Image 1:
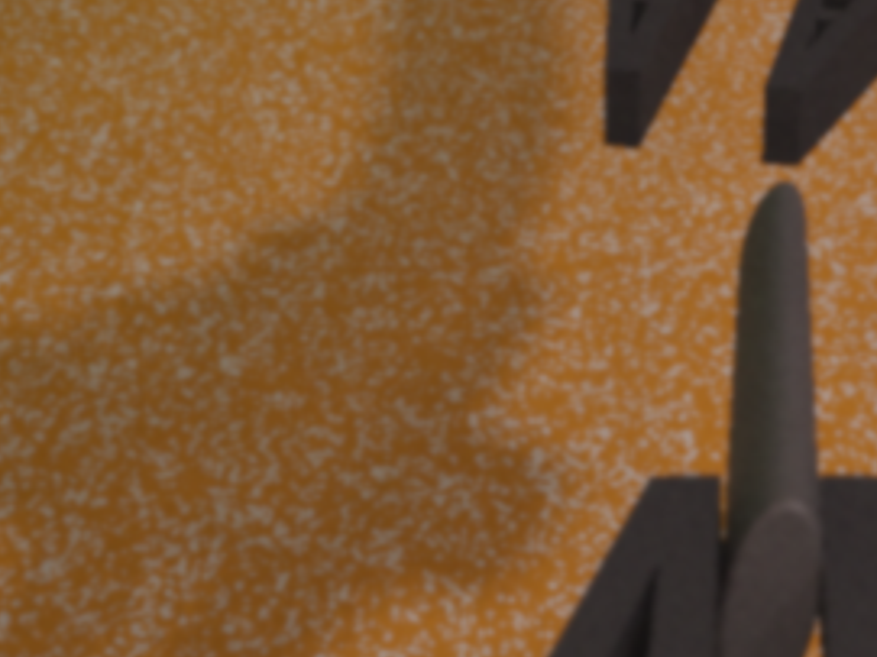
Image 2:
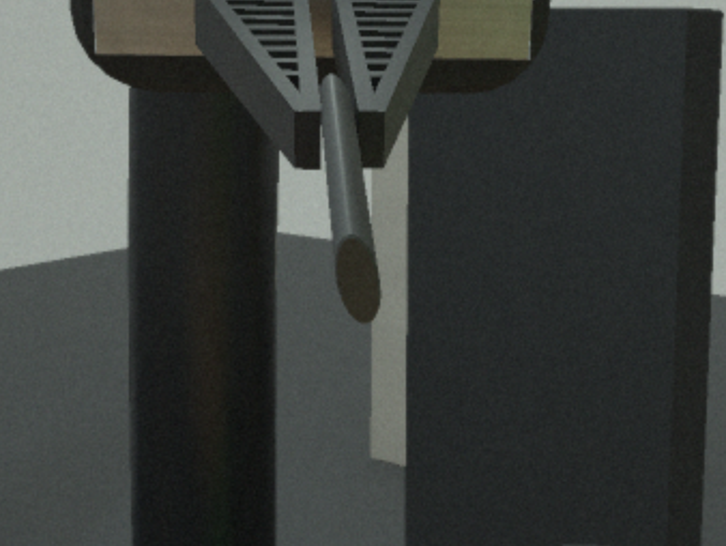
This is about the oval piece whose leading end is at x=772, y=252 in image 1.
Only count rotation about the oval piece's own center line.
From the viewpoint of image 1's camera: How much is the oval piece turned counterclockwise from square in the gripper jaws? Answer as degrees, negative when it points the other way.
-11
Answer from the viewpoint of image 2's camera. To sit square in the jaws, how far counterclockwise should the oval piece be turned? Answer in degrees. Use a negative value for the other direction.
-11
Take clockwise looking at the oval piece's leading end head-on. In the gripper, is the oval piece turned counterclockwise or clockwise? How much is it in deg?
11° counterclockwise
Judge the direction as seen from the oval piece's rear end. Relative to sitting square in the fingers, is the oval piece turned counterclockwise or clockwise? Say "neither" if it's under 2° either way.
Clockwise
